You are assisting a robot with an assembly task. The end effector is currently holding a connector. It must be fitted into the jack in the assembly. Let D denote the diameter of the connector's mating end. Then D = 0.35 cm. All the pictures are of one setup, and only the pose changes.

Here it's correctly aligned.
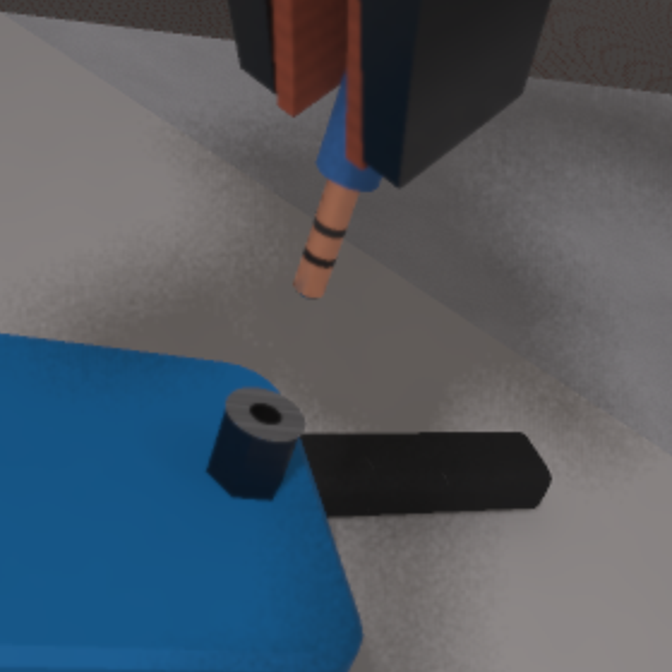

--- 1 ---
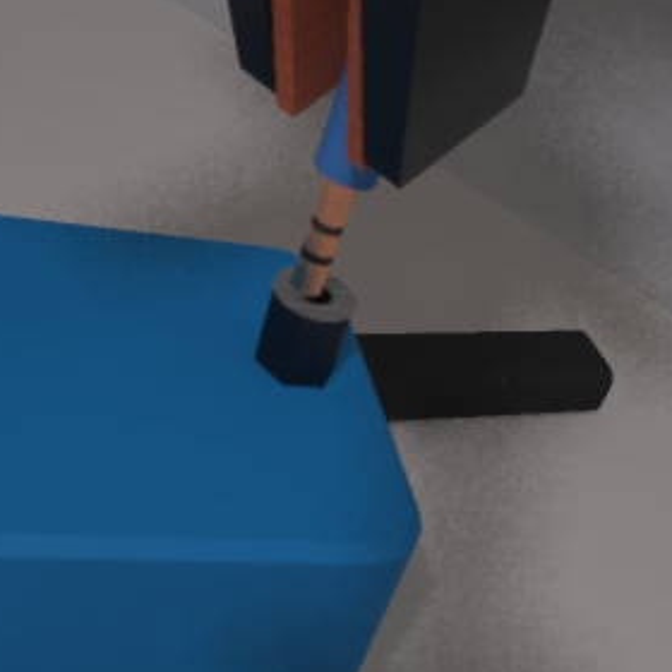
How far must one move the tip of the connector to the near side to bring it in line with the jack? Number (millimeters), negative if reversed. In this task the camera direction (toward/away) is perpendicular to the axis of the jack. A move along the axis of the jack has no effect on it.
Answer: -3.2
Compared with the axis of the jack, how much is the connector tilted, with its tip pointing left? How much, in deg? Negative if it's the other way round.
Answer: 3
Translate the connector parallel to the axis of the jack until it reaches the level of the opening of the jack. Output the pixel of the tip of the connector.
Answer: (299, 306)
